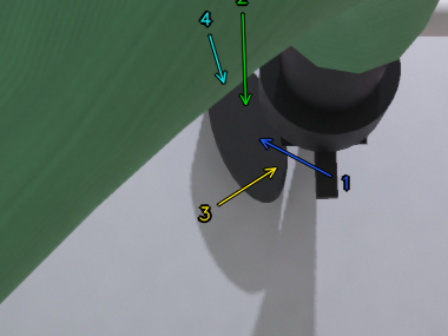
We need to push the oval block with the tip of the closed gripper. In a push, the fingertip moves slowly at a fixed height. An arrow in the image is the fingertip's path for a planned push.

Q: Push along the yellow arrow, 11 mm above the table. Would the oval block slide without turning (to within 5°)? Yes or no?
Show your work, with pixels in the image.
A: The push goes from (218, 204) to (275, 168).
In the image, it goes mostly right.
The center of mass is at (246, 129).
The push's line passes below the center of mass.
Pushing right, below the center of mass, turns it counterclockwise.
Answer: No
